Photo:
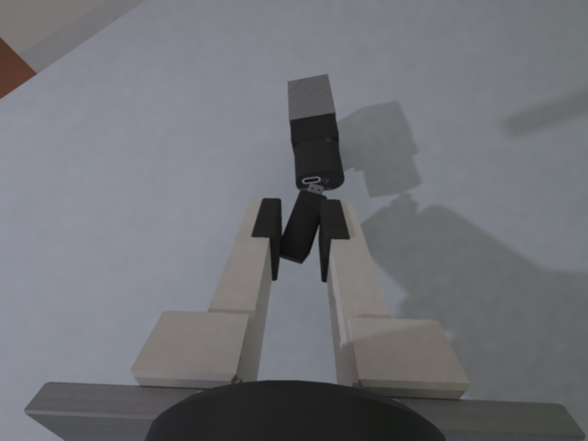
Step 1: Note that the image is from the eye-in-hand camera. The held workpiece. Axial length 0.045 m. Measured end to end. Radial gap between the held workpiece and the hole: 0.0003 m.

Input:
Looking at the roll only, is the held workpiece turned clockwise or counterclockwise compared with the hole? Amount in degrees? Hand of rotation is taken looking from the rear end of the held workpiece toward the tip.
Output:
9° clockwise

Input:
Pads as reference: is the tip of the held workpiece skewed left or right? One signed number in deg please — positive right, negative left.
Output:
17

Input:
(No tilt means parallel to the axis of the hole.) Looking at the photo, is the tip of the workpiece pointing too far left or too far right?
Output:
It's pointing too far right.

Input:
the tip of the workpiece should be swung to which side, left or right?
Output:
left

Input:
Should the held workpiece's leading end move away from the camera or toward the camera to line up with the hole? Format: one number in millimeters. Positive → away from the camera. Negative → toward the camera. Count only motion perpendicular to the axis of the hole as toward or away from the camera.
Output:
4.0

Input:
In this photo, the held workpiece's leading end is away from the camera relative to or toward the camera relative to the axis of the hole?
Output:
Toward

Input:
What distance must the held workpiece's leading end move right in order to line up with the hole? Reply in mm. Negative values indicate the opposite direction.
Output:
-2.9

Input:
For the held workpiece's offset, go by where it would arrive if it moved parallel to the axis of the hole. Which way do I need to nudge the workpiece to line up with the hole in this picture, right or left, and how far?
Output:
Left, 2.9 mm

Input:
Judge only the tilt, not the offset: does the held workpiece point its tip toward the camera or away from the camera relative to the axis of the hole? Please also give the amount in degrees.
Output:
2° toward

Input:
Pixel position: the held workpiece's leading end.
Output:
(317, 185)

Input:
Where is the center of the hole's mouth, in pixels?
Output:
(311, 180)

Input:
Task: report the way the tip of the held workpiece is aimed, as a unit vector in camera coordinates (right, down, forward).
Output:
[0.32, -0.84, 0.45]

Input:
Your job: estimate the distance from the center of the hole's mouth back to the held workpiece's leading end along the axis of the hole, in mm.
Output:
8.1

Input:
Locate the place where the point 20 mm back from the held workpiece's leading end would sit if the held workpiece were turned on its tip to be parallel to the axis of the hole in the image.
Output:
(320, 215)

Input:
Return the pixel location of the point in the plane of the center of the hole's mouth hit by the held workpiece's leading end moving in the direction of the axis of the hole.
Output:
(315, 175)
